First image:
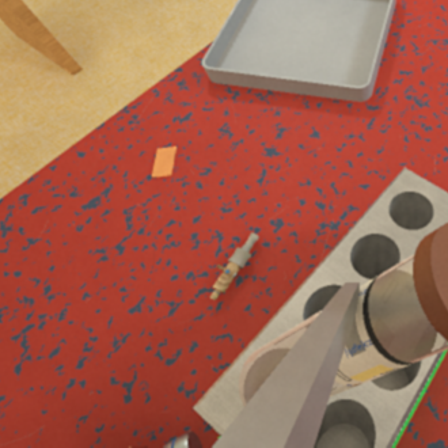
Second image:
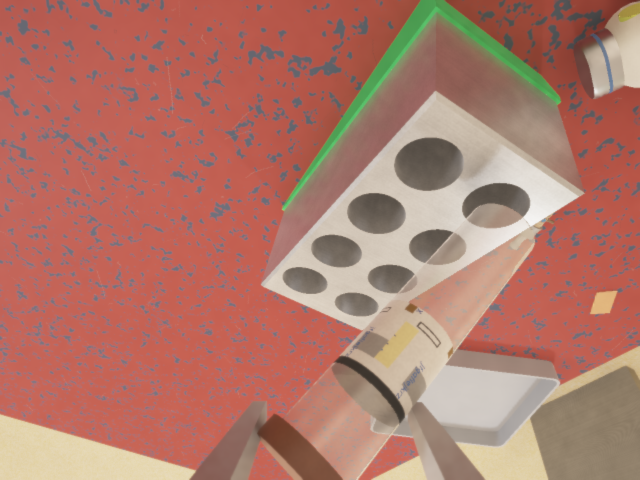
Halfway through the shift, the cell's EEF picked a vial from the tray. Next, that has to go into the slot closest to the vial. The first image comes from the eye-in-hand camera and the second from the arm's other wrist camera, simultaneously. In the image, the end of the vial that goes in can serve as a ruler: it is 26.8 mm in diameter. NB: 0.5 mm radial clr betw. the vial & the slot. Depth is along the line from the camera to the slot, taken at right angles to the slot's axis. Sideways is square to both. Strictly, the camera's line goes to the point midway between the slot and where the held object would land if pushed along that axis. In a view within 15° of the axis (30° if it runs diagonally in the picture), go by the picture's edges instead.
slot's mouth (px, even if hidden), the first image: (276,381)
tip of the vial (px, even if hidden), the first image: (270,381)
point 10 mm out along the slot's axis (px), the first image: (274,375)
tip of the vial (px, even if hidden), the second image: (501,230)
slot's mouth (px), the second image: (495,206)
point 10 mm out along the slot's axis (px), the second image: (497,223)
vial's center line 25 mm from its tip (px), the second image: (469,268)
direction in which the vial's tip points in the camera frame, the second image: [0.67, -0.60, 0.44]
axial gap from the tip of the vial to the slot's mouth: 17 mm
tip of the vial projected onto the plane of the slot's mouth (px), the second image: (498,200)
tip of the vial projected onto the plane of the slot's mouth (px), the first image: (274,392)
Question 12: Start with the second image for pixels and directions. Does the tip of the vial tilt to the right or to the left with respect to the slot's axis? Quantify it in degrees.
31° right
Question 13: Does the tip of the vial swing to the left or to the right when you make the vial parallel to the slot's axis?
left
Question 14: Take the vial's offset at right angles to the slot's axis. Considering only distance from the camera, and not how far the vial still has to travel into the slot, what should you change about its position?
Move it farther from the camera
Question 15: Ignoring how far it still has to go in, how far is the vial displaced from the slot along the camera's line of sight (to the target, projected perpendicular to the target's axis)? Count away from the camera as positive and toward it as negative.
-4 mm
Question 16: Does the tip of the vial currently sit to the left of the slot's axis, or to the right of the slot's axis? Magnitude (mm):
1 mm right
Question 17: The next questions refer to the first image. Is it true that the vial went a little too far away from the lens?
No
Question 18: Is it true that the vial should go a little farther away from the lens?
Yes
